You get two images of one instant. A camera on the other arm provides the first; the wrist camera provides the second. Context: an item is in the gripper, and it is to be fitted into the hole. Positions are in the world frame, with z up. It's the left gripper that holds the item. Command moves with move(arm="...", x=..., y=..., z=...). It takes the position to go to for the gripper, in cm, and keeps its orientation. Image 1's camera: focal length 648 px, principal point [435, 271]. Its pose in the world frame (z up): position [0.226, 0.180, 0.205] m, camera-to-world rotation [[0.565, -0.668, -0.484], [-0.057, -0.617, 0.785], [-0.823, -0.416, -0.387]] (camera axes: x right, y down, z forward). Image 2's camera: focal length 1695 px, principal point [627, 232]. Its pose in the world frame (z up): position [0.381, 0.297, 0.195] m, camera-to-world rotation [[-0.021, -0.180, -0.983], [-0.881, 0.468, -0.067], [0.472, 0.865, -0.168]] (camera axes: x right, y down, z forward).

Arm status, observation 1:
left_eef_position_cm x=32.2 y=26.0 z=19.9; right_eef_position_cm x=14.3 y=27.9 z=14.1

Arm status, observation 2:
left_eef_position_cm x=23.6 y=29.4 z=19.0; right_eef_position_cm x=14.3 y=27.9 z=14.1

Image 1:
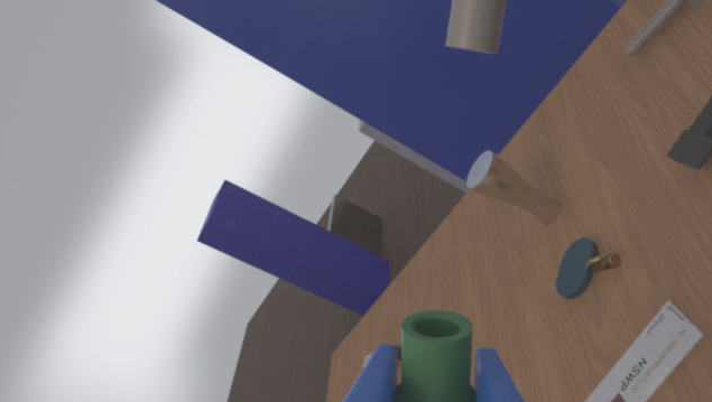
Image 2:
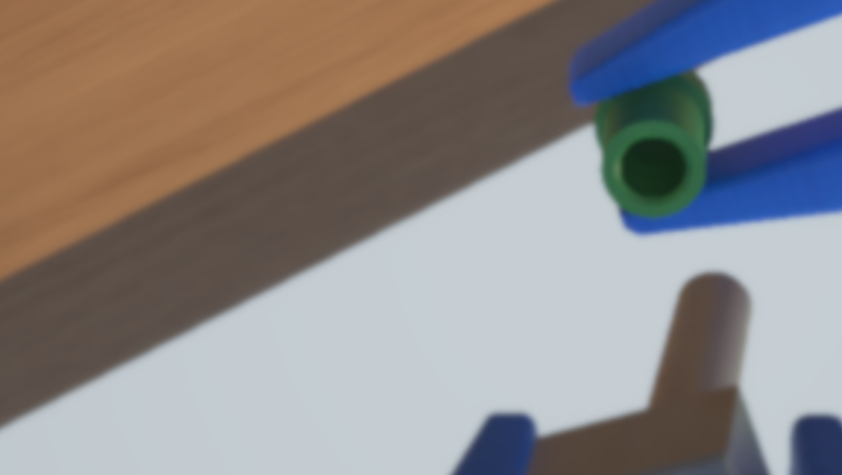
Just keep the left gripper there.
move(arm="left", x=23.6, y=29.4, z=19.0)

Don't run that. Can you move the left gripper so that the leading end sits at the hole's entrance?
move(arm="left", x=18.9, y=28.8, z=16.5)

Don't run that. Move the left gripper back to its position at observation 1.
move(arm="left", x=32.2, y=26.0, z=19.9)
